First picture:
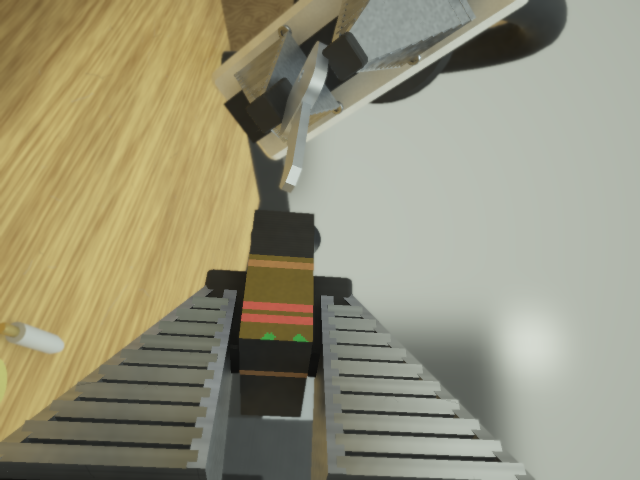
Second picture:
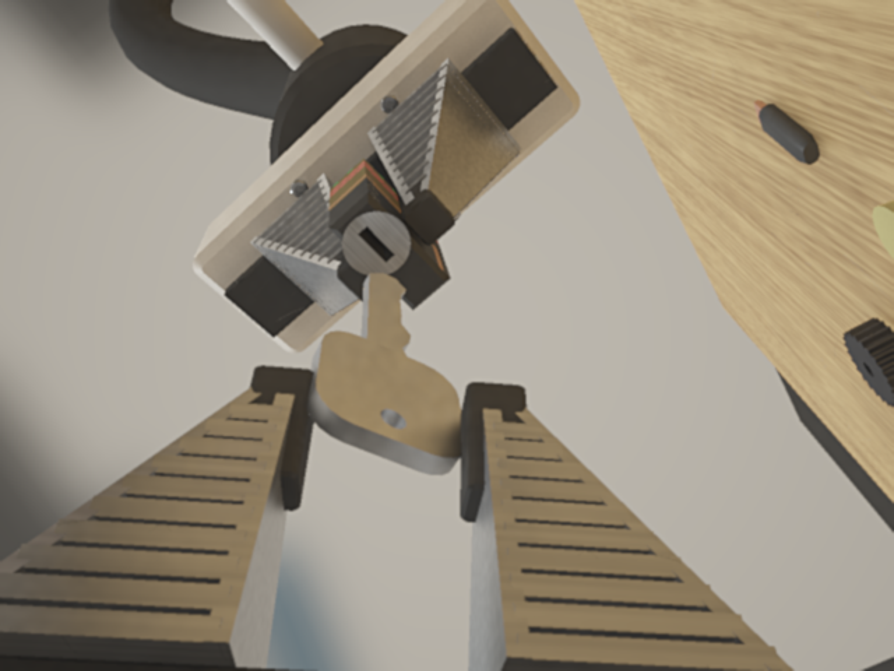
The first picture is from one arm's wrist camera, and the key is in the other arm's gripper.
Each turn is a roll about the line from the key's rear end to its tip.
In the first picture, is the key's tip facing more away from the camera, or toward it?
toward

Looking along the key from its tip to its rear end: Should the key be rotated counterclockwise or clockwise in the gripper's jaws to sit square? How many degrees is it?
clockwise, 23 degrees

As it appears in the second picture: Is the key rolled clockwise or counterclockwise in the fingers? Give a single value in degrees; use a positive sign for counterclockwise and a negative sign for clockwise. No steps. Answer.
-23

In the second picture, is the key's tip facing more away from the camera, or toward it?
away
